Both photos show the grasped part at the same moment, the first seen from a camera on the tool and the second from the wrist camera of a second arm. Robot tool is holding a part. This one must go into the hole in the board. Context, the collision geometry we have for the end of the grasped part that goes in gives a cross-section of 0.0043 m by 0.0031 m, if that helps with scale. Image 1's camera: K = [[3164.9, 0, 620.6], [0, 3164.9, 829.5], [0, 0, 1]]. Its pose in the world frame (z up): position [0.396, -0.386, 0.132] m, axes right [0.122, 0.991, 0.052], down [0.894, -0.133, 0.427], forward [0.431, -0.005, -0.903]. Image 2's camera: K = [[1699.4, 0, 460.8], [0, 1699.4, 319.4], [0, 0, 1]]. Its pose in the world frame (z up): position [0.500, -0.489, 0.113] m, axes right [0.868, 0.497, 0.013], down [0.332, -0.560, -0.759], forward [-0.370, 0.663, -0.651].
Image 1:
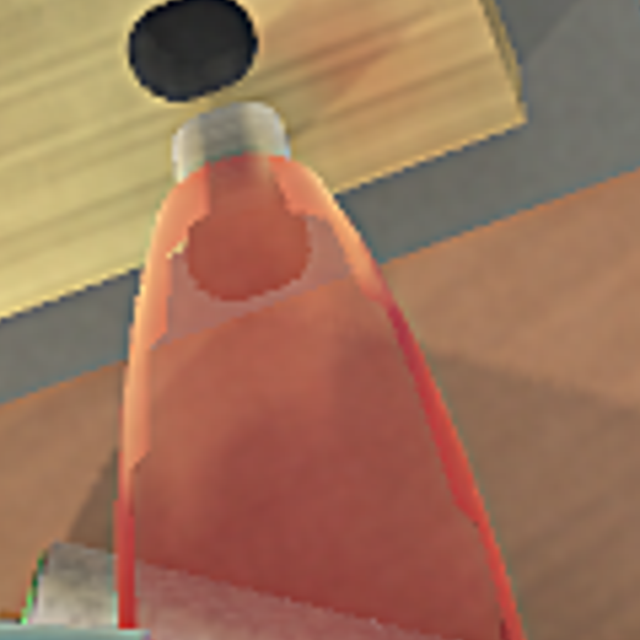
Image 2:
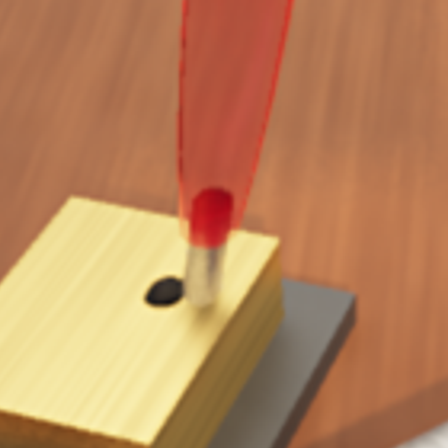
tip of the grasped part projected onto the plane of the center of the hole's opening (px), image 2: (202, 299)
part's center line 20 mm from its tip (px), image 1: (269, 374)
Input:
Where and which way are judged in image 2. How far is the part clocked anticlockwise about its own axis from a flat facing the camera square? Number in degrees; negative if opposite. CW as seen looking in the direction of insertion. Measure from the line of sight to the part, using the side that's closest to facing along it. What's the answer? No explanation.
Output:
-23.0
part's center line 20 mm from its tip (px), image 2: (225, 109)
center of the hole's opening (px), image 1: (192, 46)
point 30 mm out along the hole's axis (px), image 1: (118, 262)
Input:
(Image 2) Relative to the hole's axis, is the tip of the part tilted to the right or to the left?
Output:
left
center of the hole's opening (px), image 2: (165, 292)
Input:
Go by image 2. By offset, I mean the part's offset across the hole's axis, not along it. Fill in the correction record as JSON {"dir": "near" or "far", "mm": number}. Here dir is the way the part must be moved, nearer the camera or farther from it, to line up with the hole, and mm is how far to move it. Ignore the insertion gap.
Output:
{"dir": "far", "mm": 2}
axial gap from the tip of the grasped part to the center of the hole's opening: 1 mm
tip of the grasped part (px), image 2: (201, 291)
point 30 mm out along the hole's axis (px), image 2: (128, 3)
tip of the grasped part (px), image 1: (229, 144)
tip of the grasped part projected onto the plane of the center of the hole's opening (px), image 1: (231, 138)
